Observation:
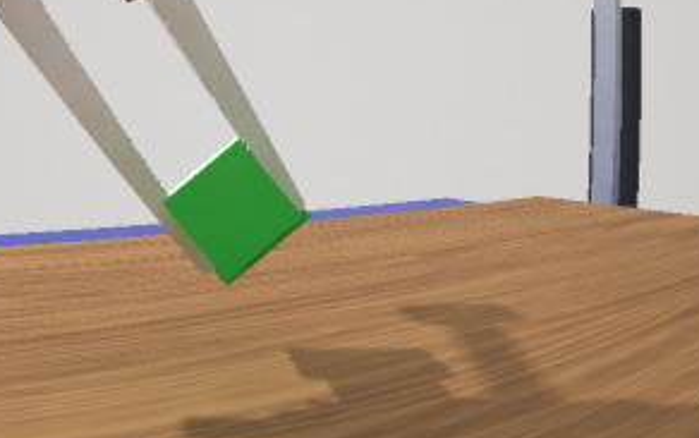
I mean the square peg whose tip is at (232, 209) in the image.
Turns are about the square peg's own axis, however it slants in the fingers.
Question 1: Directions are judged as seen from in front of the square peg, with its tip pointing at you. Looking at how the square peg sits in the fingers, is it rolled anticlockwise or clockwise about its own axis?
anticlockwise
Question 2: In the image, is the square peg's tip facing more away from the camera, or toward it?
toward
